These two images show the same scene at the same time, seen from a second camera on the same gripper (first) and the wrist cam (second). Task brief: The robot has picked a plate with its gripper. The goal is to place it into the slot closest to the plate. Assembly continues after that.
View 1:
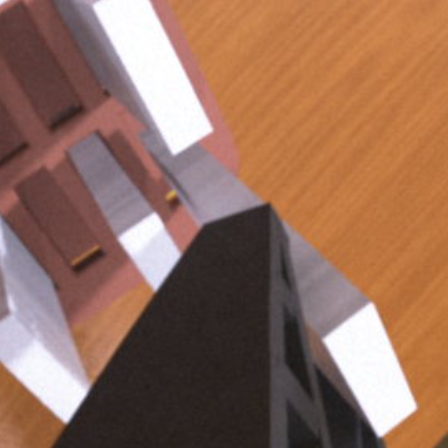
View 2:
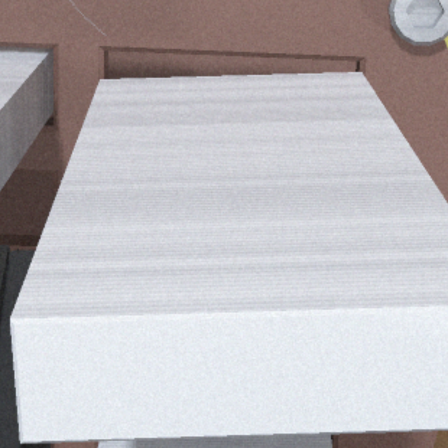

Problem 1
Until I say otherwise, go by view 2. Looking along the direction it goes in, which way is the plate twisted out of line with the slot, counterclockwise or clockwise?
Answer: It's twisted 3.7° counterclockwise out of line.

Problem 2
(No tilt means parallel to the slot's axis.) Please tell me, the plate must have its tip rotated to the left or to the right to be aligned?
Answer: To the right.

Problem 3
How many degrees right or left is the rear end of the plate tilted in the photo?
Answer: 1.8° right.
